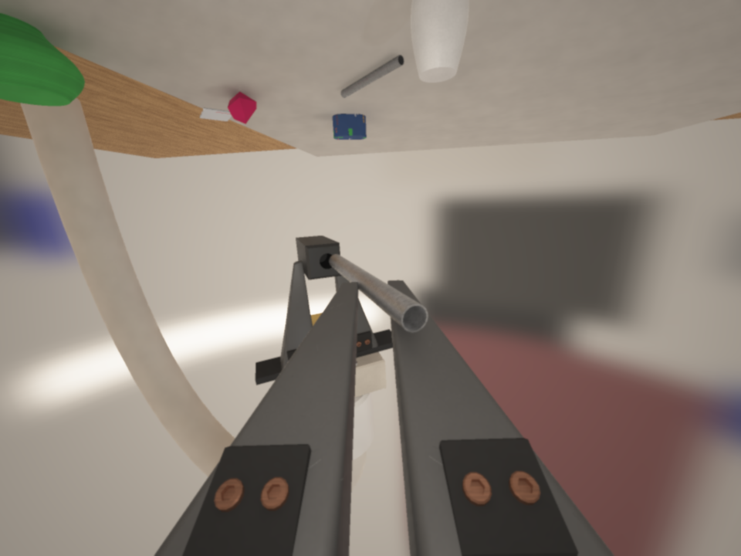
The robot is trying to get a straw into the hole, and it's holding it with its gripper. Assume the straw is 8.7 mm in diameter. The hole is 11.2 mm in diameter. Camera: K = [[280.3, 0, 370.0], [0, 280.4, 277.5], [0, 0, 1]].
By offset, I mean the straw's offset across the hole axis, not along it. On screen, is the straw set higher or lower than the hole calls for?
higher

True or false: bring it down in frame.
True

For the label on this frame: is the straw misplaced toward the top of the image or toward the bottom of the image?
Top

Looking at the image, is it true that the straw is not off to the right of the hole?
No

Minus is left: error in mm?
2 mm

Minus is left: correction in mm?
-2 mm
